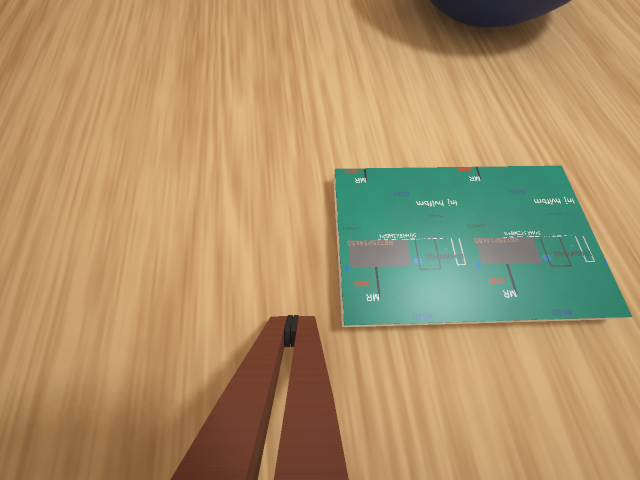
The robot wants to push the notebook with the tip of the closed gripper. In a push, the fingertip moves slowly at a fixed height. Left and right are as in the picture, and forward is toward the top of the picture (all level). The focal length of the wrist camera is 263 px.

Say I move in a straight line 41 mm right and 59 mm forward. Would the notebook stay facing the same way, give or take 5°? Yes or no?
No
